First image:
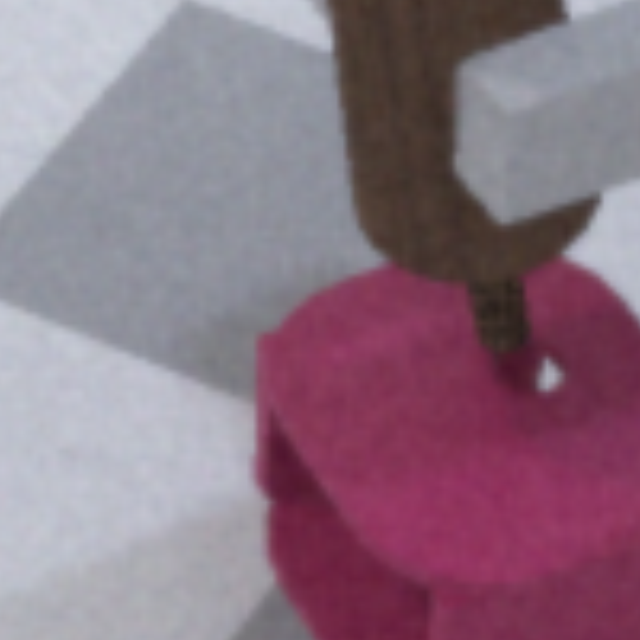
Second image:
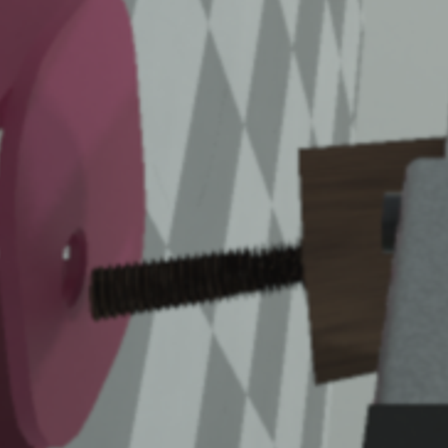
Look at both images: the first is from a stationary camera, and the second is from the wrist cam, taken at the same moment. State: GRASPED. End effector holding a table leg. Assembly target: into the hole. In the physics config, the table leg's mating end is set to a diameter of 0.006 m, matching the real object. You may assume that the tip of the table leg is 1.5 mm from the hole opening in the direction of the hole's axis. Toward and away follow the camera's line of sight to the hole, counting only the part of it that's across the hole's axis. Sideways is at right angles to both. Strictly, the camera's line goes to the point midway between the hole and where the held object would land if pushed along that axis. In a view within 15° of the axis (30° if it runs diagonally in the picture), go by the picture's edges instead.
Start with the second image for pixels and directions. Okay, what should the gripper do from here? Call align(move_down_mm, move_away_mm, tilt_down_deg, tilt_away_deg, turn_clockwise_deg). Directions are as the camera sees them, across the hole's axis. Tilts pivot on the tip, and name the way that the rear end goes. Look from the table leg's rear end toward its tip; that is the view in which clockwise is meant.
align(-2.8, -3.0, 8, -7, 0)
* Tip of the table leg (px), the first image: [503, 332]
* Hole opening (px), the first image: [527, 365]
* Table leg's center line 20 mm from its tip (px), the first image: [482, 210]
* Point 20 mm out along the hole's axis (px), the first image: [534, 226]
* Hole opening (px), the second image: [74, 267]
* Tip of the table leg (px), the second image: [93, 294]
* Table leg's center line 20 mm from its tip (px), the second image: [272, 268]
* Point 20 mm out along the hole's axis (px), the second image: [253, 267]
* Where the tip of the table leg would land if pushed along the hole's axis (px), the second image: [79, 294]
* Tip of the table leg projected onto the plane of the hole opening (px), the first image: [503, 343]
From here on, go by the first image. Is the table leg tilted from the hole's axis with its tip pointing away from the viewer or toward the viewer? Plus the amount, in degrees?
7° away
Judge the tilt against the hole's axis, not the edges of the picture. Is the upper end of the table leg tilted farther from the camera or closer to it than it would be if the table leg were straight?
closer
